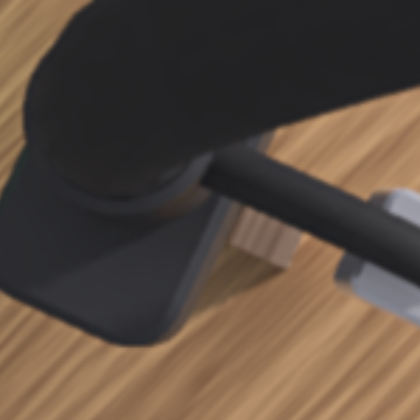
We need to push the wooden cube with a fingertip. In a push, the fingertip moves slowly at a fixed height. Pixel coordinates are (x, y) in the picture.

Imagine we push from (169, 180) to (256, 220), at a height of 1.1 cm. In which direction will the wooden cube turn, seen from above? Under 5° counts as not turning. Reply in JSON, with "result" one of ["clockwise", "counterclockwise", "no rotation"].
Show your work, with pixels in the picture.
In the picture, it goes mostly right.
The center of mass is at (271, 227).
The push's line passes through the center of mass.
Pushing right, through the center of mass, slides it with almost no turn.
Answer: {"result": "no rotation"}
